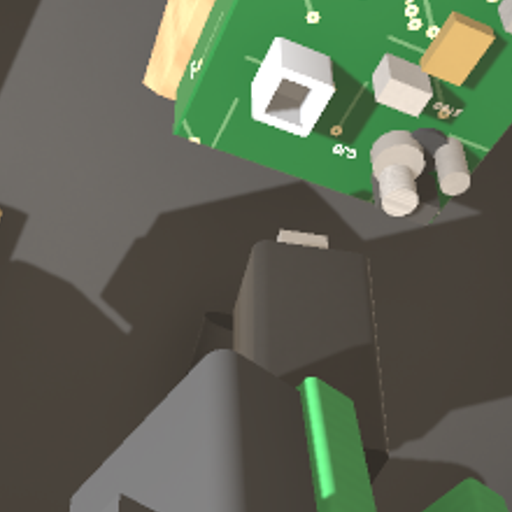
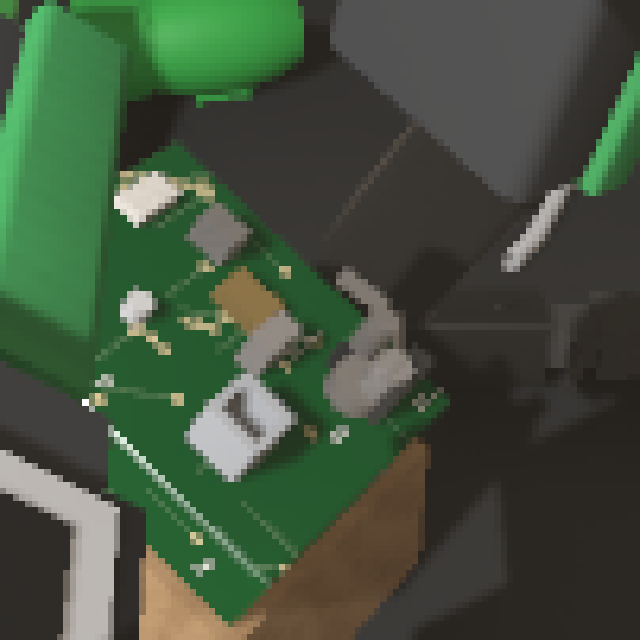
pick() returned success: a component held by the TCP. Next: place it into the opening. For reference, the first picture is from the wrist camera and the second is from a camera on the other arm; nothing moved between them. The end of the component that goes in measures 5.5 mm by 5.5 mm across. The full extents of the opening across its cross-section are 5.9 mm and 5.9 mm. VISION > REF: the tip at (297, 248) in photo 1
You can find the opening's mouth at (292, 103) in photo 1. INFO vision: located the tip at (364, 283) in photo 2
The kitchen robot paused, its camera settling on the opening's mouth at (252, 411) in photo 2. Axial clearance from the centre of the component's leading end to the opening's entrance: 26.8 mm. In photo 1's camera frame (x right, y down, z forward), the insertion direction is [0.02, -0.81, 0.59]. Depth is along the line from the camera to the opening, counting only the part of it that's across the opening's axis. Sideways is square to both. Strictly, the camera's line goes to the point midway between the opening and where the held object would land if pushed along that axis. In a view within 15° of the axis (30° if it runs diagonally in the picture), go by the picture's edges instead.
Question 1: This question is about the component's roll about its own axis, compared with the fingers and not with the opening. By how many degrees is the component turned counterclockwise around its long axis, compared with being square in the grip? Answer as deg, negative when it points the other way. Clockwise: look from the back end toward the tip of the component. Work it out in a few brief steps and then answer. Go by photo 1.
Across its tip, its midline runs from (274, 245) to (320, 252)
Square in the fingers, that would run from (279, 238) to (315, 259)
So it's rolled about 27° counterclockwise
Answer: 27
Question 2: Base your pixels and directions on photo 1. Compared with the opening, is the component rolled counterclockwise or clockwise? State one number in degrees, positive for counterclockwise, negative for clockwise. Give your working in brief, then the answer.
Across its tip, its midline runs from (274, 245) to (320, 252)
Matched to the opening, that would run from (276, 242) to (318, 255)
So it's rolled about 12° counterclockwise
Answer: 12
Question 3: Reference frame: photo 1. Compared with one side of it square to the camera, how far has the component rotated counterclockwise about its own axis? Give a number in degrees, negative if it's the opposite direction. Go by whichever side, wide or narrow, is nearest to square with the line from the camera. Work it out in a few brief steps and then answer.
Across its tip, its midline runs from (274, 245) to (320, 252)
Square to the camera, that would run from (273, 250) to (321, 247)
So it's rolled about 16° clockwise
Answer: -16
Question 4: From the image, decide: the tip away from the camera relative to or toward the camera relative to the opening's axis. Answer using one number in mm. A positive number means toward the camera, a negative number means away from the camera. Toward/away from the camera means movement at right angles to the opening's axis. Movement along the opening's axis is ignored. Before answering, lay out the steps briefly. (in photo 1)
Photo 1: tip at (297, 248), opening at (292, 103)
Photo 2: tip at (364, 283), opening at (252, 411)
Let g be the gap along the axis, d the offset away from photo 1's camera, and s the offset to the right in photo 1
s ≈ -0.5 mm
In photo 1 it looks 16.1 mm out along the axis: 0.57 g + 0.82 d = 16.1
In photo 2 it looks 1.1 mm across the axis (right is positive): 0.93 d - 0.36 s = 1.1
Solving: g = 26.8 mm, d = 1.0 mm
Answer: -1.0
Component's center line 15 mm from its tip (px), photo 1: (301, 349)
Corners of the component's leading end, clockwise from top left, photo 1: (280, 228), (327, 235), (314, 268), (269, 262)
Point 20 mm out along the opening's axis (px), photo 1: (299, 203)
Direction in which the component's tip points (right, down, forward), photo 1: [0.03, -0.83, 0.56]
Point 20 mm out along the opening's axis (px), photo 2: (327, 314)
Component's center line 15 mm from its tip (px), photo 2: (439, 196)
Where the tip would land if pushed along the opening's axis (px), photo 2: (259, 418)
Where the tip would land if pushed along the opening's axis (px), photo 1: (289, 109)
